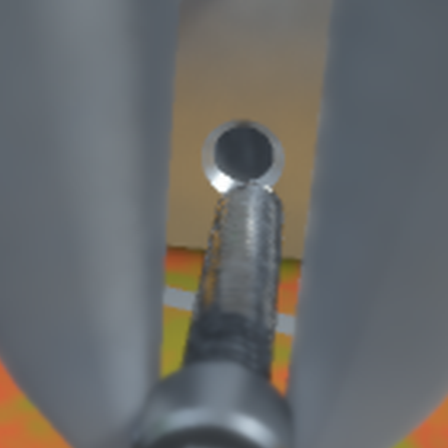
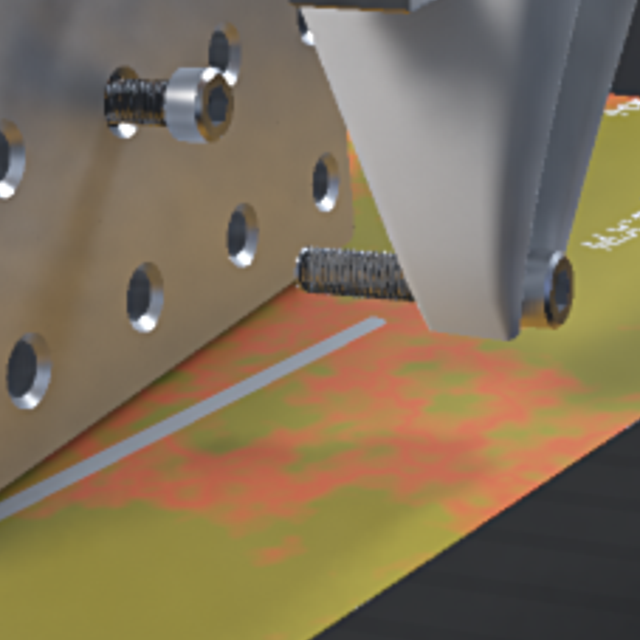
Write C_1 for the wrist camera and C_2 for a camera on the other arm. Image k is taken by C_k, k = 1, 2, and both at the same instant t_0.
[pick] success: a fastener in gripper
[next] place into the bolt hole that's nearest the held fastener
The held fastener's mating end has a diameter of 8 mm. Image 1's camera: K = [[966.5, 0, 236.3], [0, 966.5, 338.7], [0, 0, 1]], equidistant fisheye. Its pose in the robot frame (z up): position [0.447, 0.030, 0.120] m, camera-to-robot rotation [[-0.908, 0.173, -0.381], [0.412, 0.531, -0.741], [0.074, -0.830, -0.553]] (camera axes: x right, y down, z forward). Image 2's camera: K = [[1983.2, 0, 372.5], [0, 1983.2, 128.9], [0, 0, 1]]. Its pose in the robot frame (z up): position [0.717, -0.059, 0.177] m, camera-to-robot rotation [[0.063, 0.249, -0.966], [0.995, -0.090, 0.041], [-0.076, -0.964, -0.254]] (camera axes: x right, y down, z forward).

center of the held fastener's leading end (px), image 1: (250, 211)
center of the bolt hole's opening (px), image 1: (242, 158)
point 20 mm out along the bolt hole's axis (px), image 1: (231, 219)
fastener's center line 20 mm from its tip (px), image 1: (236, 302)
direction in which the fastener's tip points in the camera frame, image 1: [0.08, -0.55, 0.83]
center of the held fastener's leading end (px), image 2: (305, 269)
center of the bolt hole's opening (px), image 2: (145, 296)
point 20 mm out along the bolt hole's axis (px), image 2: (246, 306)
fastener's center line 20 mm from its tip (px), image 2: (413, 278)
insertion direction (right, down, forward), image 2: [-0.90, -0.04, 0.43]
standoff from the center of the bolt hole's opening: 0.031 m
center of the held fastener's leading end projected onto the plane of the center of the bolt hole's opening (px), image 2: (149, 256)
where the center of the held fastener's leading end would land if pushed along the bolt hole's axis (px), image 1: (264, 119)
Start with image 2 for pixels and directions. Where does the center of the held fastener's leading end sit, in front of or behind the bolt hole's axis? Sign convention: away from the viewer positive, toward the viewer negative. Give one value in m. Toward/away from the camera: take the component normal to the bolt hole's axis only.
0.000
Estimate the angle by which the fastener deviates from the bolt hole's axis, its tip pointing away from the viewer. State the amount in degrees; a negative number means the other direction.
0
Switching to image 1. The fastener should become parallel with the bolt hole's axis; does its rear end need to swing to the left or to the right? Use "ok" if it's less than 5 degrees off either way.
ok
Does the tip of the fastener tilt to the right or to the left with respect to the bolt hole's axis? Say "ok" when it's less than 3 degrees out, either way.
ok
